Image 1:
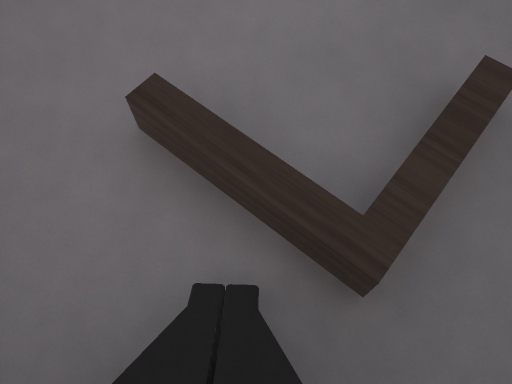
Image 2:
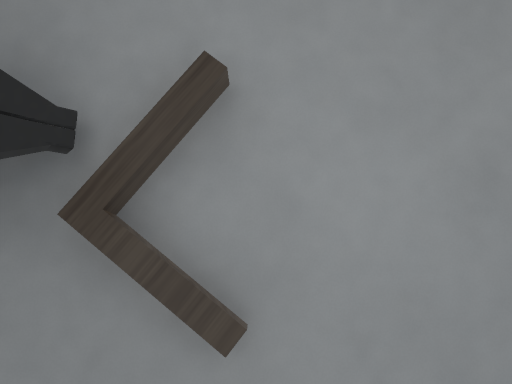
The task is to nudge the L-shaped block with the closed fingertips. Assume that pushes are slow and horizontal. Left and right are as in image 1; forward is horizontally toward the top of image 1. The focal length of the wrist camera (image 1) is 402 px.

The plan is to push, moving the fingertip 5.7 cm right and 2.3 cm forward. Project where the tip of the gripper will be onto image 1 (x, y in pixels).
(403, 228)

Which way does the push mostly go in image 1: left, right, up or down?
right

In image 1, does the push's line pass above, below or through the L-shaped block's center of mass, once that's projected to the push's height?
Below it

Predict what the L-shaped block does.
It slides, and turns counterclockwise by about 25° (seen from above).
